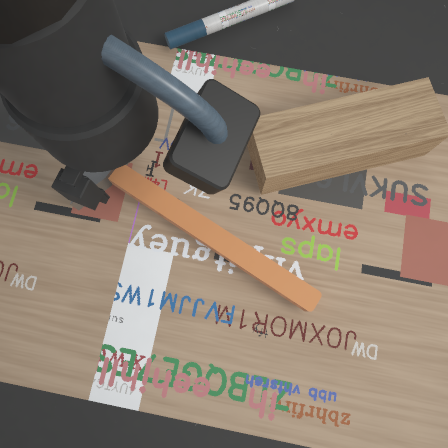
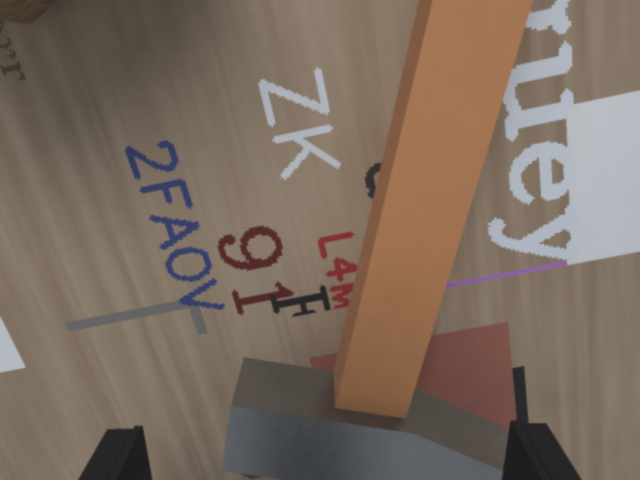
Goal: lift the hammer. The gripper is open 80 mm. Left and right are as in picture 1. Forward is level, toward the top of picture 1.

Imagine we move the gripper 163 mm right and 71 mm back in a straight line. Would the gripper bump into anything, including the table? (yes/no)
yes
